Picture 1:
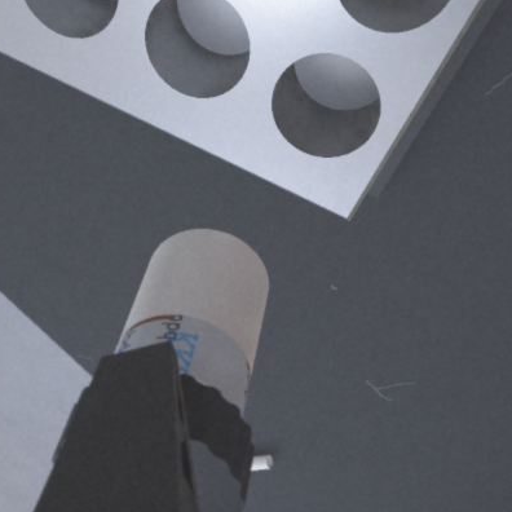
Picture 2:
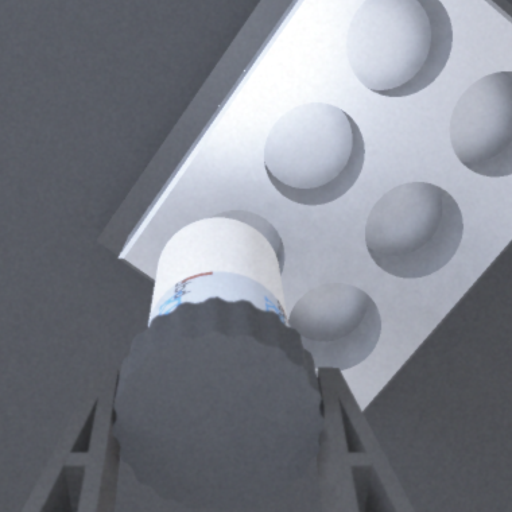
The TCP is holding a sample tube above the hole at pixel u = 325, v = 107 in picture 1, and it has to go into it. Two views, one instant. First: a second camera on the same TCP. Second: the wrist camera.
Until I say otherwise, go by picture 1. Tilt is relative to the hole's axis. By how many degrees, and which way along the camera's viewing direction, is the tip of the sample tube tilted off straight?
5° away from the camera

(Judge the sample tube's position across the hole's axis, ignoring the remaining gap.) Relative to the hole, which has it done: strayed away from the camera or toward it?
away

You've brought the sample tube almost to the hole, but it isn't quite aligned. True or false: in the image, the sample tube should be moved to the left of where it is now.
False

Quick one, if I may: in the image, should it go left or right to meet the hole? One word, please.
right

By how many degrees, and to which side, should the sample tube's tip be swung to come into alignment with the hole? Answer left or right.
6 degrees, right
